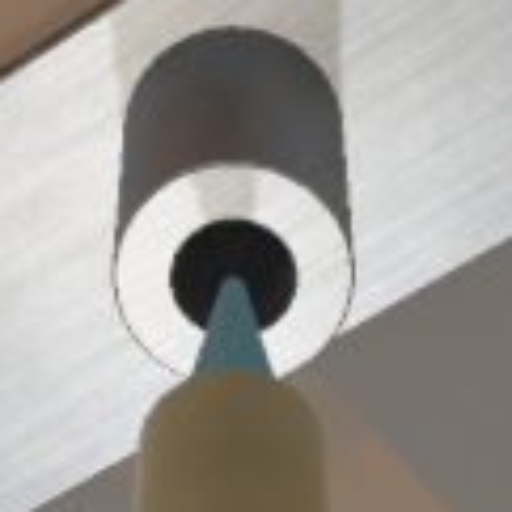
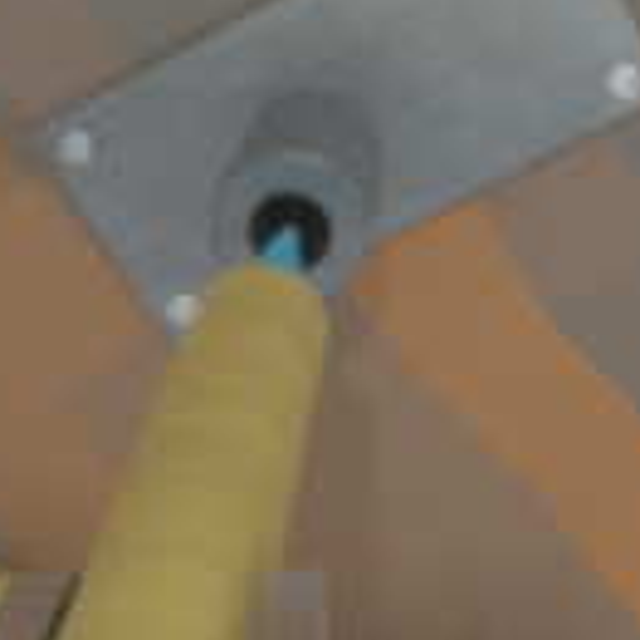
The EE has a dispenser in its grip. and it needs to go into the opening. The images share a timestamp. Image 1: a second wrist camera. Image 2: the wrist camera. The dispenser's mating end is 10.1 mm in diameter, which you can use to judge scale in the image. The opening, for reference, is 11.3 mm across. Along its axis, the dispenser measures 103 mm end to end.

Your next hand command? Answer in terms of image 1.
It's lined up and straight, so guide it straight in.
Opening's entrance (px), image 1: (233, 279)
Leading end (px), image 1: (233, 288)
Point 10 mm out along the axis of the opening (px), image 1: (233, 332)
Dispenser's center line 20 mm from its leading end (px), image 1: (232, 401)
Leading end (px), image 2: (289, 233)
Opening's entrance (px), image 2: (290, 232)
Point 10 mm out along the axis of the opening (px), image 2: (280, 261)
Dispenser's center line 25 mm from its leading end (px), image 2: (265, 312)
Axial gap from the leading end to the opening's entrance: 0.1 cm
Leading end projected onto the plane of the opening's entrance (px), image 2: (290, 230)
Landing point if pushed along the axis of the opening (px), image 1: (233, 281)
